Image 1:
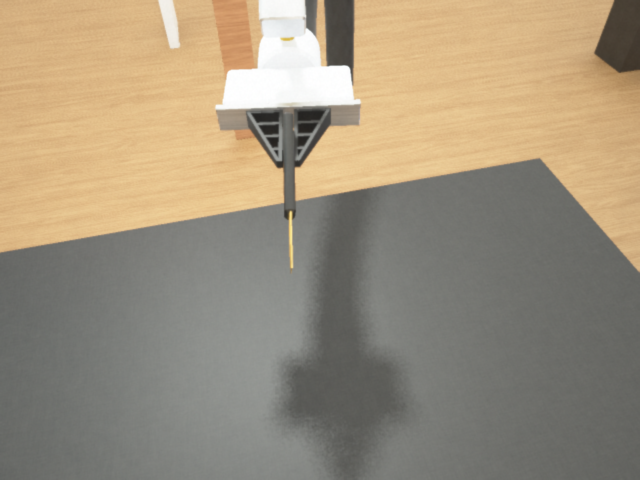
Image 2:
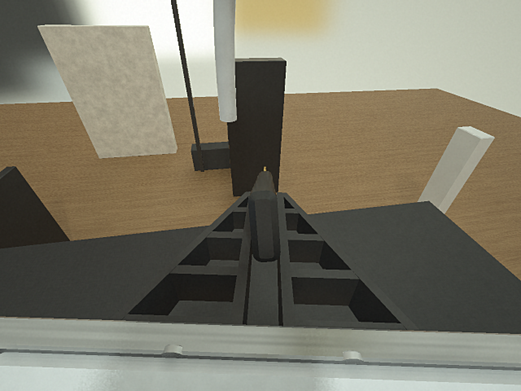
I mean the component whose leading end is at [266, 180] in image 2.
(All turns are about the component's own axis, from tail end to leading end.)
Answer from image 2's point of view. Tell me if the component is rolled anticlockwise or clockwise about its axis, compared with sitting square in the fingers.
Anticlockwise
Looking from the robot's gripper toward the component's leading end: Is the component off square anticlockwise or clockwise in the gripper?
Anticlockwise
